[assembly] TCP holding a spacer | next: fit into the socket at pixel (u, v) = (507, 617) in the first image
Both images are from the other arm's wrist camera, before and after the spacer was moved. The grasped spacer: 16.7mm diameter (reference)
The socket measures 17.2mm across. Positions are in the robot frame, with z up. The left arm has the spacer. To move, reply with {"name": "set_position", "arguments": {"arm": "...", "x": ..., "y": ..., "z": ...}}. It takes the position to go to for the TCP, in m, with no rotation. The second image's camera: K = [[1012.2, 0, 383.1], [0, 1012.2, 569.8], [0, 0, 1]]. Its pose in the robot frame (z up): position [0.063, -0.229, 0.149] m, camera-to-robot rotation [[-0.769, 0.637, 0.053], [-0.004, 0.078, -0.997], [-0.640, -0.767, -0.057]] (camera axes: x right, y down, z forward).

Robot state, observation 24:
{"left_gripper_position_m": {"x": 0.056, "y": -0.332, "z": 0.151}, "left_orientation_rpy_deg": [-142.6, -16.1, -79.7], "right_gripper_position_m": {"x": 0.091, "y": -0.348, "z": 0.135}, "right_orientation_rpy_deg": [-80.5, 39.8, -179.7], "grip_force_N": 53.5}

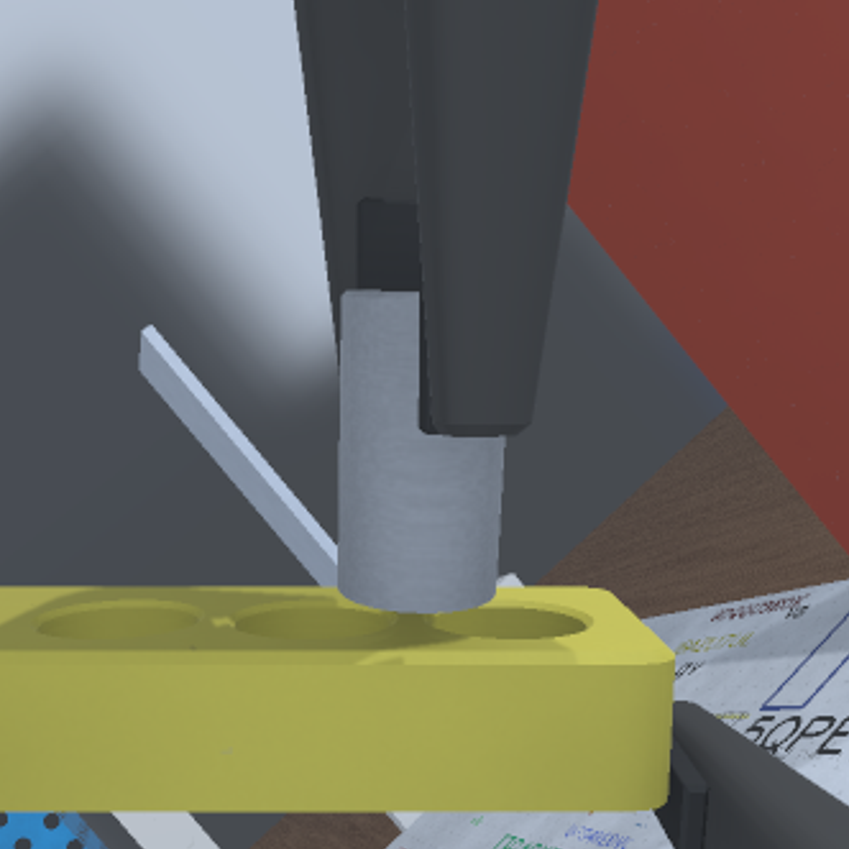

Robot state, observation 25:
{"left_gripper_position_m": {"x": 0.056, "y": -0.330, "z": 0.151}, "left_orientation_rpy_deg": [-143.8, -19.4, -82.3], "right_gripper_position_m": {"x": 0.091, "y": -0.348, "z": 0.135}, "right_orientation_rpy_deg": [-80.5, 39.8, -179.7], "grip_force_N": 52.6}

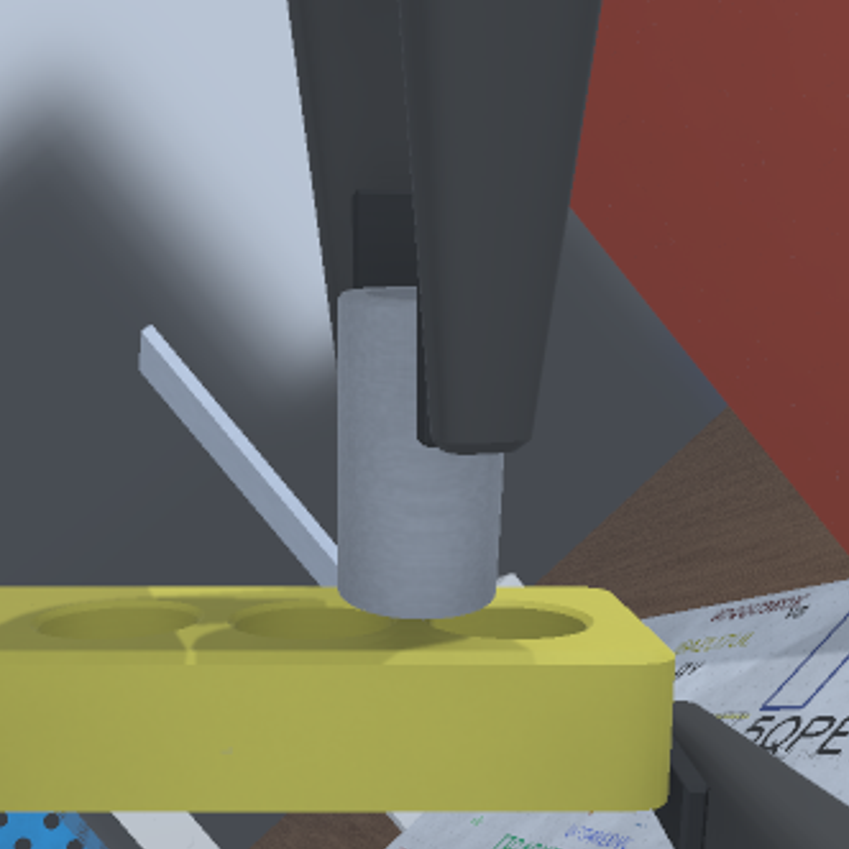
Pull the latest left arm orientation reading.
[-143.8, -19.4, -82.3]
